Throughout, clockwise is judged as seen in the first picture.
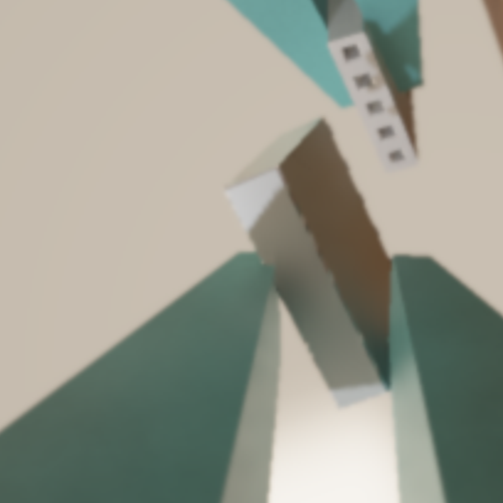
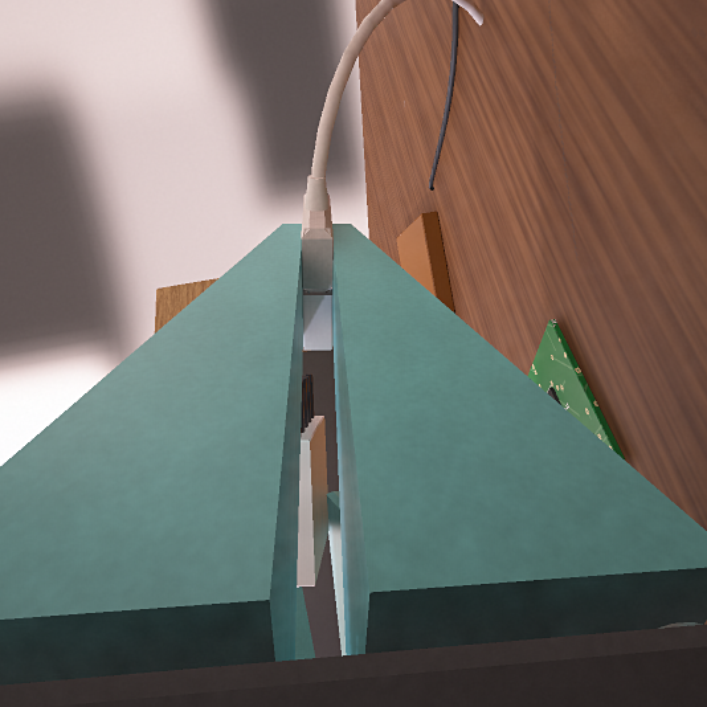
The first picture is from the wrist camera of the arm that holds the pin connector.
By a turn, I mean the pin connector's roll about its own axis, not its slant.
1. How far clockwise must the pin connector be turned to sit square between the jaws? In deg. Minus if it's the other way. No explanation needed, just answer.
26
